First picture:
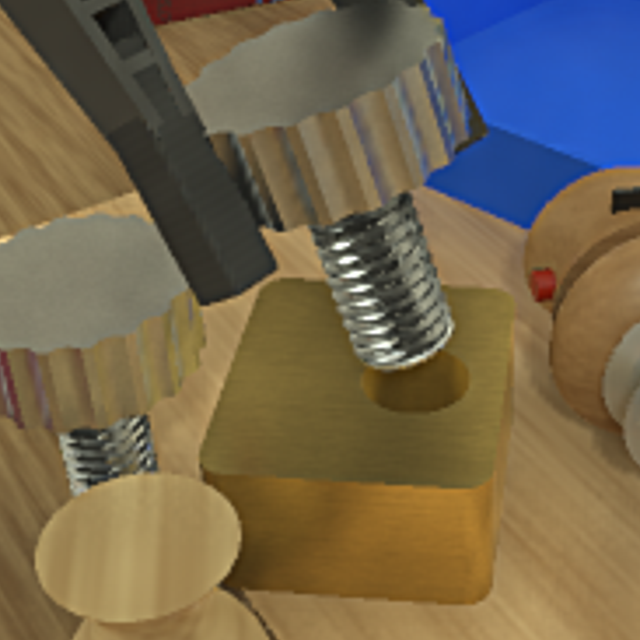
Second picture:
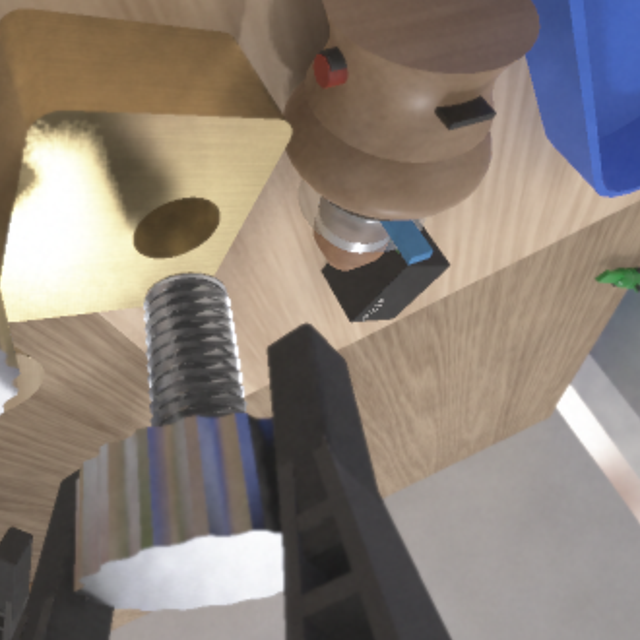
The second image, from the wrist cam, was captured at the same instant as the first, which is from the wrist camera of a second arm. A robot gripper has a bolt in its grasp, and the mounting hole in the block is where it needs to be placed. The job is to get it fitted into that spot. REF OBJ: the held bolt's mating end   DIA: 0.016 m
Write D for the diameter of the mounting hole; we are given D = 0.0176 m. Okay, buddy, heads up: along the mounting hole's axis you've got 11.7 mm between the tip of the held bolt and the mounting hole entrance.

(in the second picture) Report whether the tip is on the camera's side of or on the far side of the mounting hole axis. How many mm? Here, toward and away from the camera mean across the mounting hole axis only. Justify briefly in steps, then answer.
The second picture: tip at (186, 296), mounting hole at (177, 229)
The first picture: tip at (405, 340), mounting hole at (416, 379)
Let g be the gap along the axis, d the offset away from the second picture's camera, and s the offset to the right in the second picture
s ≈ -3.4 mm
In the second picture it looks 12.0 mm out along the axis: 0.82 g + 0.58 d + 0.01 s = 12.0
In the first picture it looks 6.0 mm out along the axis: 0.79 g - 0.56 d + 0.24 s = 6.0
Solving: g = 11.7 mm, d = 4.3 mm
Final answer: Far side, 4.3 mm
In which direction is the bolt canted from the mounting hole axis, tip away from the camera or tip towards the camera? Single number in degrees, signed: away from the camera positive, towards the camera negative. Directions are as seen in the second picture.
8
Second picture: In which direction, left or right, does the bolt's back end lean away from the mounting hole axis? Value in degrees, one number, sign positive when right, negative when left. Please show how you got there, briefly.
Tip at (186, 296)
30 mm back along its center line: (203, 452)
If it were straight, that would be at (248, 446)
The difference has a component of 42.9 px left
At about 6.36 px/mm, that's 42.9 / 6.36 = 6.7 mm
Its back end leans asin(6.7 / 30) = 13° that way, so its tip points right
Final answer: -13
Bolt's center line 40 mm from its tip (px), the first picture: (324, 112)
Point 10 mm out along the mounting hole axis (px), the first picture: (414, 328)
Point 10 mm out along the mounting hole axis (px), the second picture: (195, 270)
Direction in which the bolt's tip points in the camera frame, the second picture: [-0.12, -0.76, 0.63]
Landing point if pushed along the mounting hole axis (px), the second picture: (166, 248)
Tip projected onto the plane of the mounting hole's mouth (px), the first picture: (407, 400)
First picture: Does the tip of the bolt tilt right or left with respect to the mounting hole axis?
Right
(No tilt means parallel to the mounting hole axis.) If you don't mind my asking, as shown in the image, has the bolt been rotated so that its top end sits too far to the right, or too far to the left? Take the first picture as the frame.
Its top end sits 15° too far to the left.
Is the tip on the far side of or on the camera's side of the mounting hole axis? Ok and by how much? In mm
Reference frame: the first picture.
Camera's side, 5.3 mm
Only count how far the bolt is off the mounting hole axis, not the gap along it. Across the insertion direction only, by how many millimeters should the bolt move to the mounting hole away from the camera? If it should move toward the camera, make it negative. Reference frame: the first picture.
+5.3 mm
